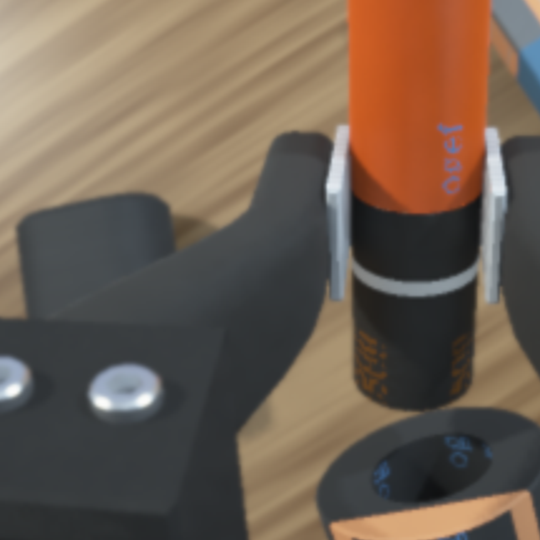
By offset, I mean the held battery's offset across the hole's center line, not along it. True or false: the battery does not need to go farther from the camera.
True

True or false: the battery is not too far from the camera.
False

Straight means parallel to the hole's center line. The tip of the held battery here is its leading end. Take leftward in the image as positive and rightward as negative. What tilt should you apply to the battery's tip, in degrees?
-13°

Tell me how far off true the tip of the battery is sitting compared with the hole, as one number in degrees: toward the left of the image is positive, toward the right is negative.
13°

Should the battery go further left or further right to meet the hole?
left

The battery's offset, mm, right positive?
0.8 mm

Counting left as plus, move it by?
0.8 mm

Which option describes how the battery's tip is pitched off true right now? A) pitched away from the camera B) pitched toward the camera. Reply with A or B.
A
